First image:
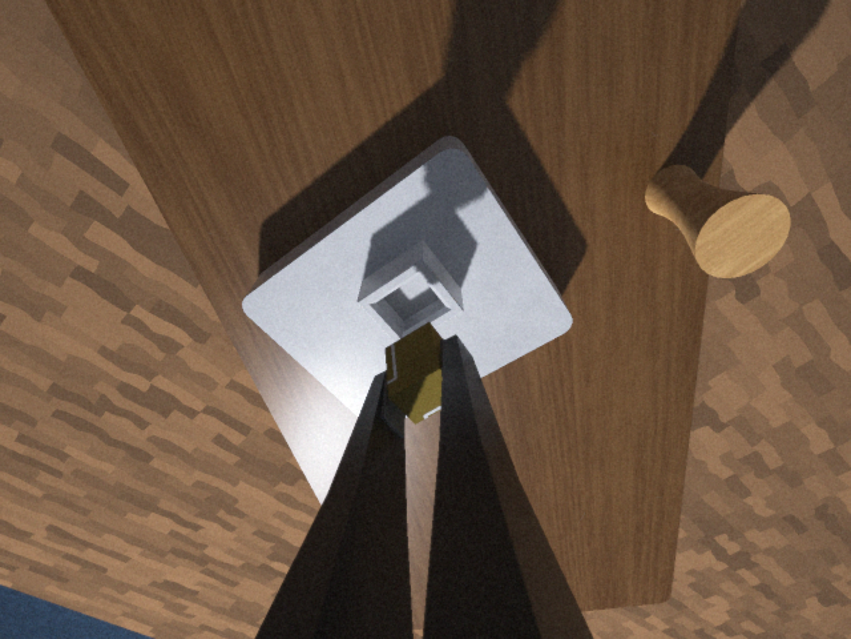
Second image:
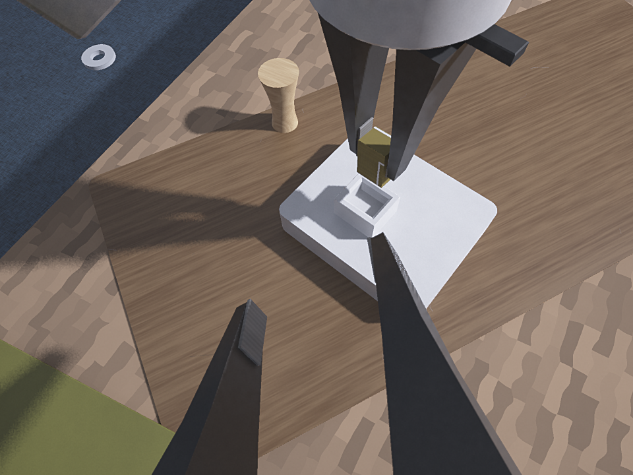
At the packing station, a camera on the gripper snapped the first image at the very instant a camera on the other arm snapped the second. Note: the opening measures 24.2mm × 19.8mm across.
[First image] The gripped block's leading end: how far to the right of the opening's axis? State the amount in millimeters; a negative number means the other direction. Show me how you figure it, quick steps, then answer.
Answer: Leading end at x=418, y=348, opening at x=410, y=306
Gap along the axis ≈ 23.0 mm
Pushed straight in, it lands at x=418, y=318
Its miss has a component of 8.6 px to the right
Scale that way ≈ 2.25 px/mm
Offset = 8.6 / 2.25 = 3.8 mm
Answer: +3.8
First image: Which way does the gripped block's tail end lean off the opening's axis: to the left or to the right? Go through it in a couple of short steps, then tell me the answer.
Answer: Leading end at x=418, y=348
20 mm back along its center line: x=423, y=380
If it were straight, that would be at x=417, y=380
The difference has a component of 6.4 px to the right
At about 2.7 px/mm, that's 6.4 / 2.7 = 2.4 mm
Its tail end leans asin(2.4 / 20) = 7° that way, so its leading end points to the left
Answer: Right
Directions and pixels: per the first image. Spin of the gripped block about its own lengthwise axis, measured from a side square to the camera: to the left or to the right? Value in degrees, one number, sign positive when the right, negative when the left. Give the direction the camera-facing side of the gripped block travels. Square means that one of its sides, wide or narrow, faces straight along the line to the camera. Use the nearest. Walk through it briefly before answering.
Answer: Across its leading end, its midline runs from x=396, y=361 to x=440, y=335
Square to the camera, that would run from x=392, y=353 to x=444, y=343
So it's rolled about 25° to the left
Answer: -25
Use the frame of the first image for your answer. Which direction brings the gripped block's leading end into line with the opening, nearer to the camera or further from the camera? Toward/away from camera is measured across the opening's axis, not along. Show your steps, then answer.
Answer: The first image: leading end at x=418, y=348, opening at x=410, y=306
The second image: leading end at x=376, y=173, opening at x=367, y=197
Let g be the gap along the axis, d the offset away from the first image's camera, and s the offset to the right in the first image
s ≈ 3.8 mm
In the first image it looks 16.8 mm out along the axis: 0.51 g + 0.86 d - 0.02 s = 16.8
In the second image it looks 4.0 mm across the axis (right is positive): 0.93 d - 0.37 s = 4.0
Solving: g = 23.3 mm, d = 5.8 mm
Answer: Nearer
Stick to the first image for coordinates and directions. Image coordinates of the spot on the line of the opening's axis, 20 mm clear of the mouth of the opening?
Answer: x=409, y=332
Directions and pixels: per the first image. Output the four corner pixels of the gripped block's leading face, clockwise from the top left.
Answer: x=384, y=348, x=429, y=321, x=451, y=348, x=408, y=373
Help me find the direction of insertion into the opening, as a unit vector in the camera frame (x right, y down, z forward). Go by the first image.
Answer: [0.00, -0.54, 0.84]
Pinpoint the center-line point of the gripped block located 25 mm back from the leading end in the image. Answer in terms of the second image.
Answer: x=379, y=145
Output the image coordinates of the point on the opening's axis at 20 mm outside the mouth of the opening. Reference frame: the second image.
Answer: x=369, y=181
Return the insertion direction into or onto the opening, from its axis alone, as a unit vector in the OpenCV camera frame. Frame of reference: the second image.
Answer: [0.02, 0.46, 0.89]
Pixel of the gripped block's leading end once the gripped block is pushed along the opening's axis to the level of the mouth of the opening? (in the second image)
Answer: x=373, y=191
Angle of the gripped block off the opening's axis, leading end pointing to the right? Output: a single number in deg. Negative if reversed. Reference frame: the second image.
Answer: +3
